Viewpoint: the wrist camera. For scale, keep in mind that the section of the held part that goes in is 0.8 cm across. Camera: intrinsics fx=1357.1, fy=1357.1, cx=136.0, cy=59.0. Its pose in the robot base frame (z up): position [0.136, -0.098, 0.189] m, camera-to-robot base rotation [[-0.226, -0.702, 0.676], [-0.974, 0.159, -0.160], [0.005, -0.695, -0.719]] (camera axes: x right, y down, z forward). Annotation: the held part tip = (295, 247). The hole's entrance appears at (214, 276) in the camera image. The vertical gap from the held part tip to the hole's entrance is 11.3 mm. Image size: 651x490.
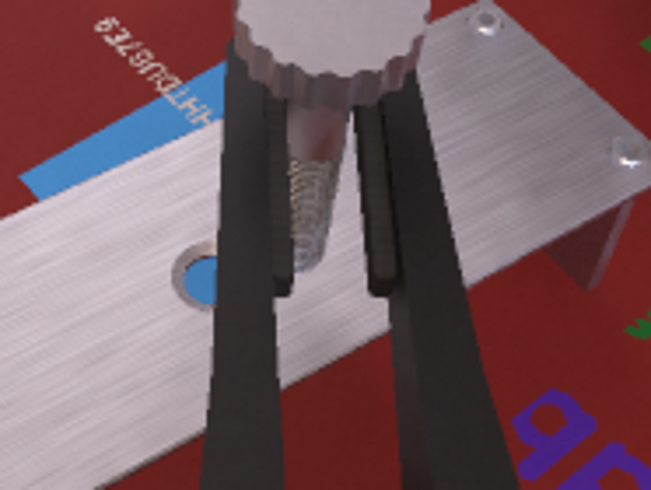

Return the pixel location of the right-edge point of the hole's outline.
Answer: (245, 280)
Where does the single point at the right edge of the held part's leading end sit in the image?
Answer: (324, 250)
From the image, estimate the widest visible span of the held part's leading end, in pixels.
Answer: 59 px
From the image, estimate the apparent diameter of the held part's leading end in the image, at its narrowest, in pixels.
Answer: 52 px
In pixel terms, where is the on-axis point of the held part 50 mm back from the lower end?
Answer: (328, 19)
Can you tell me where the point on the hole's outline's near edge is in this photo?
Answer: (210, 302)
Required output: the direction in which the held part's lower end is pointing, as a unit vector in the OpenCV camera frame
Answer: [0.03, 0.57, 0.82]
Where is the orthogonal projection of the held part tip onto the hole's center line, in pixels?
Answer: (218, 227)
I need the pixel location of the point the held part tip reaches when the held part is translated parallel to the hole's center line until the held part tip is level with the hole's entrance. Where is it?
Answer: (287, 296)
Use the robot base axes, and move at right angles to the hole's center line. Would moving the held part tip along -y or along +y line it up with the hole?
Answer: +y
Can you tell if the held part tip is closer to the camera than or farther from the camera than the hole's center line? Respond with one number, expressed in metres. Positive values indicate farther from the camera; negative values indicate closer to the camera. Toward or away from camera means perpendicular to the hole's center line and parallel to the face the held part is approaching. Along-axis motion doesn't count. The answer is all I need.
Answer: -0.0017
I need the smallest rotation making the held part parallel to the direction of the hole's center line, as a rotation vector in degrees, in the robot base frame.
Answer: [4, 9, 0]
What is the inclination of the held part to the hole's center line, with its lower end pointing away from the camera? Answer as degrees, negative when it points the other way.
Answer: 9
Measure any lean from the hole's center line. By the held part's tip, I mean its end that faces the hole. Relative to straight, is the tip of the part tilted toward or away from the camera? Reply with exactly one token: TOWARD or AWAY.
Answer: AWAY
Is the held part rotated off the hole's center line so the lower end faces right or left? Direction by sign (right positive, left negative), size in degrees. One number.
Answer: 0
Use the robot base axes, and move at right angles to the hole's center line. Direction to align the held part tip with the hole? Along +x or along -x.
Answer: +x
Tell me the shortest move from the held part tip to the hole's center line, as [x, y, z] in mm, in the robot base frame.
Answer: [5.3, 8.9, 0.0]
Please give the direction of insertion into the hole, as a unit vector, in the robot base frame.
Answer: [0.00, 0.00, -1.00]
